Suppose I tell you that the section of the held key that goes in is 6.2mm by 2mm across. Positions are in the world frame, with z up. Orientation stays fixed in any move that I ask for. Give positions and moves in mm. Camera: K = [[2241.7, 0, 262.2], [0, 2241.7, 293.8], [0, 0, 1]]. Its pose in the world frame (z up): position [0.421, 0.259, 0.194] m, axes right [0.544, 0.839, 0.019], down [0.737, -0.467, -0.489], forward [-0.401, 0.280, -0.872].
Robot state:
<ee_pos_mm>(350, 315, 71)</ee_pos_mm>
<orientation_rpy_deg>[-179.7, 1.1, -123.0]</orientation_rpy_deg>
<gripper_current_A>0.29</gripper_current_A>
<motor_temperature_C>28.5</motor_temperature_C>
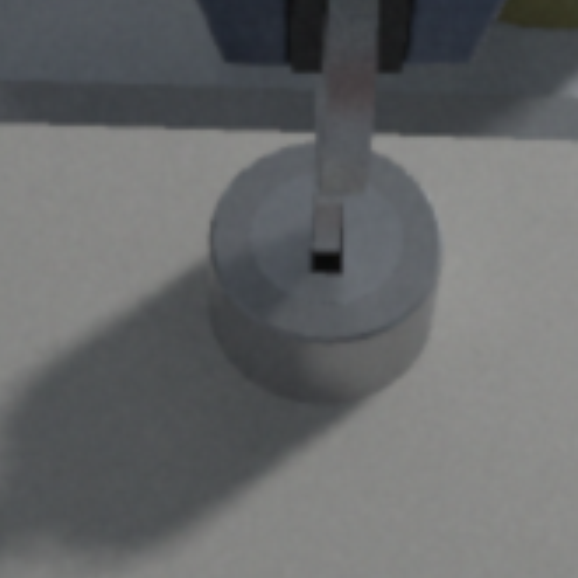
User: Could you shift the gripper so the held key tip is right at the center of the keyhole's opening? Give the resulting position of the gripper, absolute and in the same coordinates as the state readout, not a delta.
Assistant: (350, 315, 71)

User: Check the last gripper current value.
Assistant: 0.29 A
